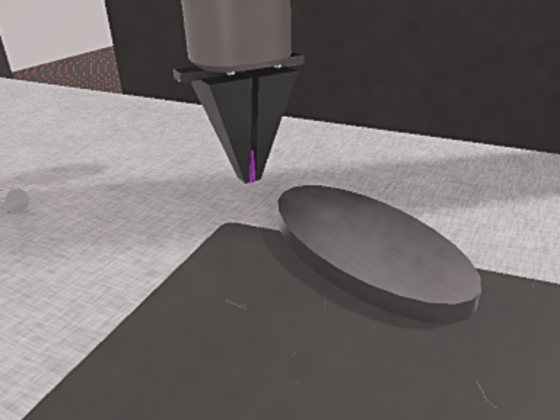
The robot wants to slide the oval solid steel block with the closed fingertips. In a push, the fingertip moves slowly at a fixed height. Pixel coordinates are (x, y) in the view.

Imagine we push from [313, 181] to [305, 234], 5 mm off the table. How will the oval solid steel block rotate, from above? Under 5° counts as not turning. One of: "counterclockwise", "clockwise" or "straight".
counterclockwise
